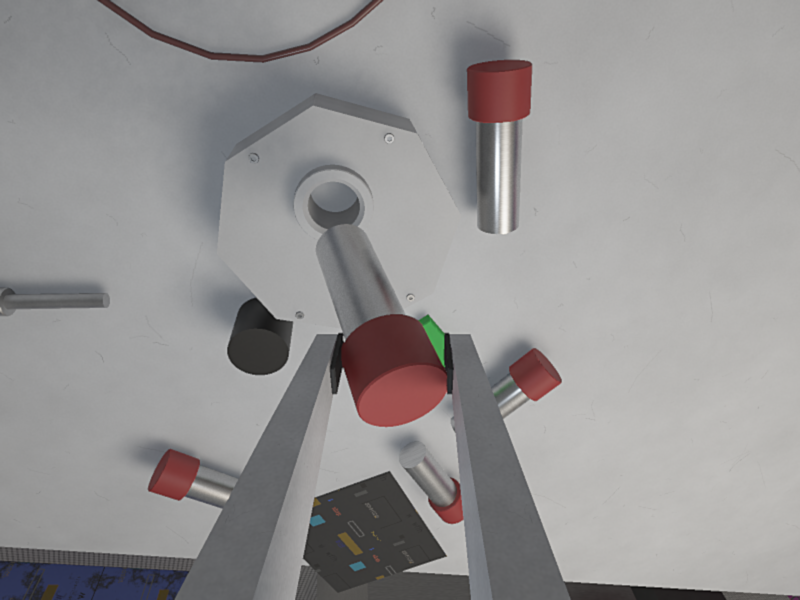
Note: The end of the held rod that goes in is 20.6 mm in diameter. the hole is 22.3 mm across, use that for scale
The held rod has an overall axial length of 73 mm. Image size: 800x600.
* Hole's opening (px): (334,208)
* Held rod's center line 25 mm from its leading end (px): (359,289)
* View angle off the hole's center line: 22°
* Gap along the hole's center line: 31.2 mm
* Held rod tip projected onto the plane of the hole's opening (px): (342,214)

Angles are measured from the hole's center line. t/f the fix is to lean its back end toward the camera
true

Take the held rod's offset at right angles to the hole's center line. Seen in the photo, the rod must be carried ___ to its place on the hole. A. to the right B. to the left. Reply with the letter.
B

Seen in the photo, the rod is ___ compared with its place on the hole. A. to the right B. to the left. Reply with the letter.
A

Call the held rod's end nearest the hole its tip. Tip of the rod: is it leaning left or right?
Left.

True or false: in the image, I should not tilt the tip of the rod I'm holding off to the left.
True

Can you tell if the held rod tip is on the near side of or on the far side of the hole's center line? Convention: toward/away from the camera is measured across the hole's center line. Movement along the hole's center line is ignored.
Far side

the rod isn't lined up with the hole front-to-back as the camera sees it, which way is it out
back, away from the camera
